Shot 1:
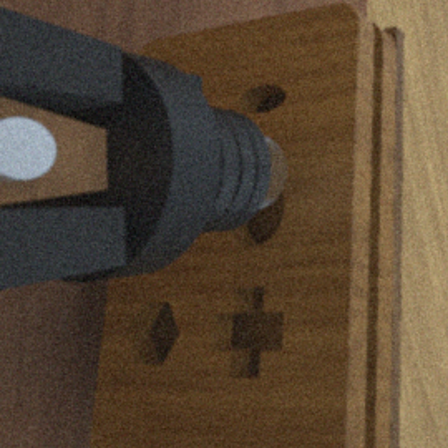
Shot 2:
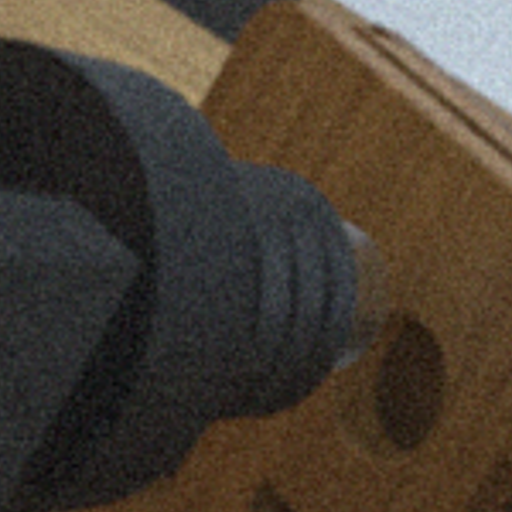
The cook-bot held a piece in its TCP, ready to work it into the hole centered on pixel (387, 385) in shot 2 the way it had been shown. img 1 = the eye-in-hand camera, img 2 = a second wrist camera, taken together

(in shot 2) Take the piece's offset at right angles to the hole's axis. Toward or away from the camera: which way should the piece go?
Toward the camera

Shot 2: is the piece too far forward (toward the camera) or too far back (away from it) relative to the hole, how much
too far back, 3 mm

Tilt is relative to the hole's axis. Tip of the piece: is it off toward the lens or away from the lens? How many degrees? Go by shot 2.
Away from the lens, 7°

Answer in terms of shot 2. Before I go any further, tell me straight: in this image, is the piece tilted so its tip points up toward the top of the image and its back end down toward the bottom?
Yes

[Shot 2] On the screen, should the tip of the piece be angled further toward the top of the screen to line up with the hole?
No

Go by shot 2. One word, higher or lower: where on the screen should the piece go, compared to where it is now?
lower

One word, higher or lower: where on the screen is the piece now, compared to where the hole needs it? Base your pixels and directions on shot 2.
higher

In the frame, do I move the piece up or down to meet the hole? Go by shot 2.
down
